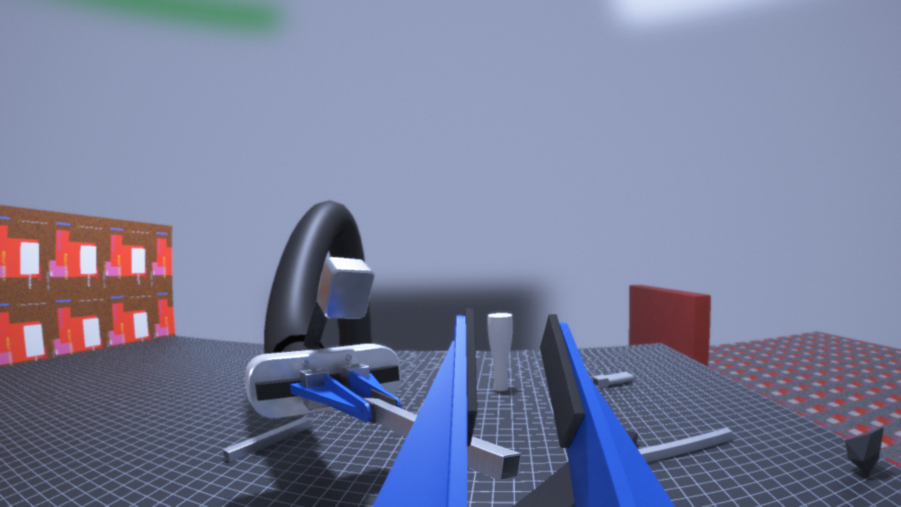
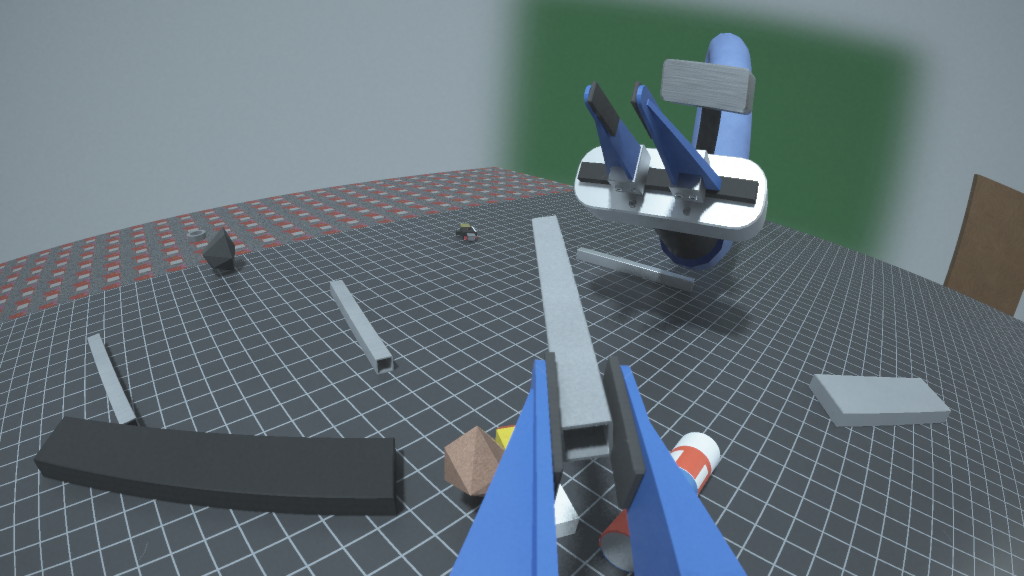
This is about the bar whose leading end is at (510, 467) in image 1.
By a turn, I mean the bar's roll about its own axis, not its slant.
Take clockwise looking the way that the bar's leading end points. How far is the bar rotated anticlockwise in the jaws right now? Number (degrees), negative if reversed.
13

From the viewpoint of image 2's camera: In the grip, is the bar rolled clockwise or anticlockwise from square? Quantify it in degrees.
13 deg anticlockwise
